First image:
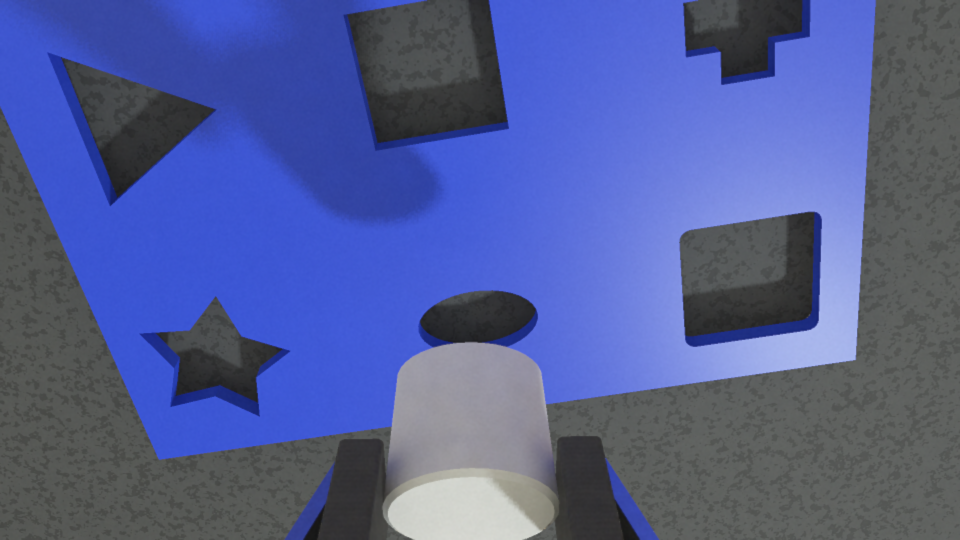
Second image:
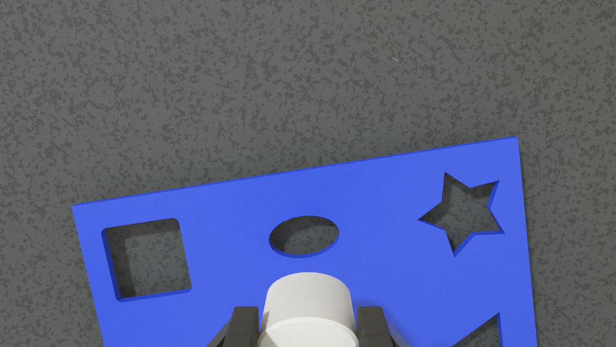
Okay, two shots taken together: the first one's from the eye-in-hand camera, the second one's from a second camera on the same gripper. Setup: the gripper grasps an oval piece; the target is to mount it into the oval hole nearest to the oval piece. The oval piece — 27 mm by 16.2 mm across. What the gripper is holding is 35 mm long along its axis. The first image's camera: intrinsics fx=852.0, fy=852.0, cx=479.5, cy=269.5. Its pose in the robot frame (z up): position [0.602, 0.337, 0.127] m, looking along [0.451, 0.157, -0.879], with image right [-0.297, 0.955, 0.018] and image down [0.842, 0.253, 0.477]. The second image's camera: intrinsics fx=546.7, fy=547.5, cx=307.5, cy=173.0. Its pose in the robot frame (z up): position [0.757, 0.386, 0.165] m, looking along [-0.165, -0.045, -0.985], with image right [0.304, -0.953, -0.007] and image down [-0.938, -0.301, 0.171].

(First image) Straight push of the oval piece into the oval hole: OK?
No. Roll the oval piece 9° counterclockwise, as seen from its tail end. Move the oval piece 2 mm right and 10 mm to the far side. Then slide it straight in.
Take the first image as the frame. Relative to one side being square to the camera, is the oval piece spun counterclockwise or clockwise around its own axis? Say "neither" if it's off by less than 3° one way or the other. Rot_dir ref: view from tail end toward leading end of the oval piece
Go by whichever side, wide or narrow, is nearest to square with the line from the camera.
neither
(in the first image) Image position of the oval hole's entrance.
(477,322)
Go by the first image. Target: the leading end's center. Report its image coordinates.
(469,376)
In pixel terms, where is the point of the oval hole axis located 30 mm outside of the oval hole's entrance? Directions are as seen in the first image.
(480,404)
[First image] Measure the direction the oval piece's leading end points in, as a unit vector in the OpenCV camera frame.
[-0.02, -0.48, 0.88]
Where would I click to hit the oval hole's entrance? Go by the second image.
(303,237)
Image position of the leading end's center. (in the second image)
(308,295)
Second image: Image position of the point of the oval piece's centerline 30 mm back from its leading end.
(308,338)
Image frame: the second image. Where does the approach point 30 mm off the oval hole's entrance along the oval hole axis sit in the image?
(302,263)
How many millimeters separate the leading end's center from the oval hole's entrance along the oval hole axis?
34 mm
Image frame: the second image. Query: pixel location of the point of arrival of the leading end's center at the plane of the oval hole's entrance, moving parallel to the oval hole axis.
(309,260)
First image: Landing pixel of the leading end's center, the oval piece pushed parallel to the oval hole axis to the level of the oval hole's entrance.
(468,286)
